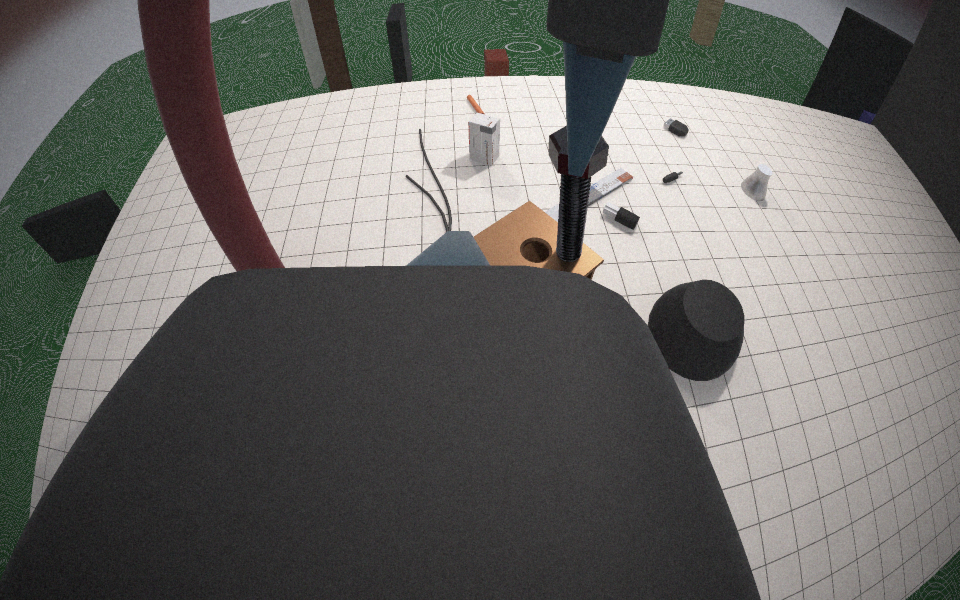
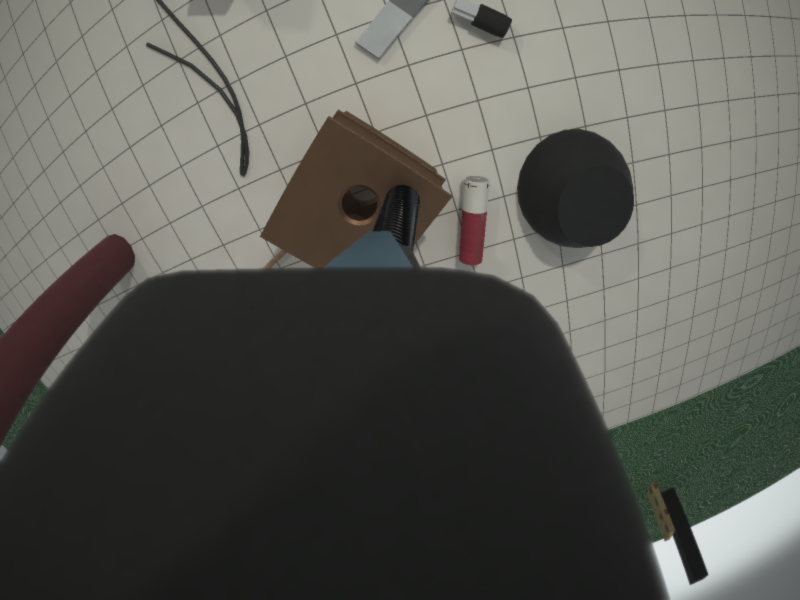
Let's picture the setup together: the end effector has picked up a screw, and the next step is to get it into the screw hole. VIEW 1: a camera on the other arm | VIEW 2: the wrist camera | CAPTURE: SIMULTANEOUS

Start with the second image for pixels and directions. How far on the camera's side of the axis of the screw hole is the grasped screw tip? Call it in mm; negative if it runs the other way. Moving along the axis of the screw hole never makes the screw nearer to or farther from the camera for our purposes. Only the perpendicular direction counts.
6.8
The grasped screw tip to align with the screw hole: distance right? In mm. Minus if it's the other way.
-24.2
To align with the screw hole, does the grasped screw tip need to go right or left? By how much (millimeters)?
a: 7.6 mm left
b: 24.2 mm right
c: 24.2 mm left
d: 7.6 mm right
c
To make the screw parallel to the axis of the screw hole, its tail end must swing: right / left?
Right
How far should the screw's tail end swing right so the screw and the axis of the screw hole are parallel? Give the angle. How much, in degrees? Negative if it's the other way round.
5
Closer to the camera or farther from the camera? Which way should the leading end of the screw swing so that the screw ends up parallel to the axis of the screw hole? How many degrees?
1 degree farther
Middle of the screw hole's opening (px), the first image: (536, 249)
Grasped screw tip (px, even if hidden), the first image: (568, 252)
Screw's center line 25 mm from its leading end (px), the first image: (570, 230)
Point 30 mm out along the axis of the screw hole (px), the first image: (540, 223)
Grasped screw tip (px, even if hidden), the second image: (402, 200)
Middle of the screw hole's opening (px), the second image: (359, 205)
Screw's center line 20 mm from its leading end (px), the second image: (399, 212)
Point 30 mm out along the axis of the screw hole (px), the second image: (353, 225)
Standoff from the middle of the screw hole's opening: 1.0 mm
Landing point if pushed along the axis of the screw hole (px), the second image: (402, 199)
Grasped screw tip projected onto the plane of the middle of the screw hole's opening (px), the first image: (568, 253)
